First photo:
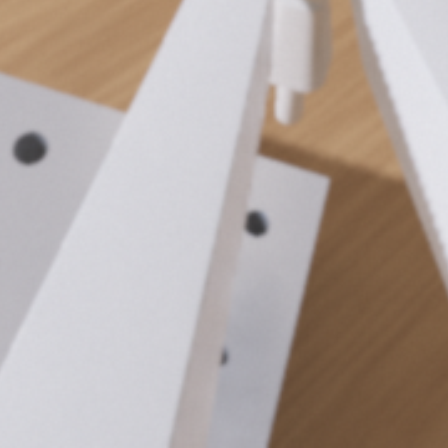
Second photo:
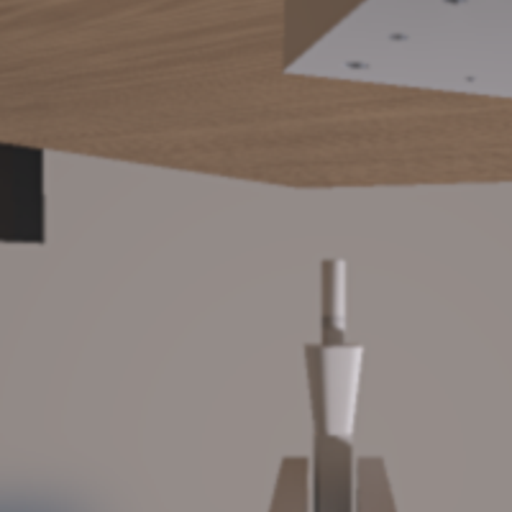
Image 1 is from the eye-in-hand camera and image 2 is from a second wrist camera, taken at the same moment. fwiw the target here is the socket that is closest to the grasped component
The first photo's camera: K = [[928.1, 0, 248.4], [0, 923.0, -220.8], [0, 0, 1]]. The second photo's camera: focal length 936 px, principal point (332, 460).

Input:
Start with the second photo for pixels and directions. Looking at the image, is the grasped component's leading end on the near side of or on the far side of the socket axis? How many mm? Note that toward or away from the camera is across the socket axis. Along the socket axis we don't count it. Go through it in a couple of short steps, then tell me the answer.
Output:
The second photo: tip at (332, 260), socket at (355, 65)
The first photo: tip at (289, 112), socket at (256, 223)
Let g be the gap along the axis, d the offset away from the second photo's camera, and s the offset to the right in the second photo
s ≈ -2.1 mm
In the second photo it looks 28.8 mm out along the axis: 0.98 g + 0.21 d = 28.8
In the first photo it looks 14.0 mm out along the axis: 0.4 g + 0.9 d - 0.17 s = 14.0
Solving: g = 28.9 mm, d = 2.3 mm
Answer: 2.3 mm to the far side
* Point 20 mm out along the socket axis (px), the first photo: (267, 161)
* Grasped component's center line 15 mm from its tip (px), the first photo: (295, 50)
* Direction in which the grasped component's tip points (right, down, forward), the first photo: [-0.02, 0.75, 0.66]
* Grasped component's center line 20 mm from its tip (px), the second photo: (332, 385)
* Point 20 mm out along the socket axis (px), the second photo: (349, 202)
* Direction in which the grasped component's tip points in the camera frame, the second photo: [0.00, -0.98, -0.19]
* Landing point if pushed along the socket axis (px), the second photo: (341, 68)
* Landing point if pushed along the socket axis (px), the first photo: (270, 207)
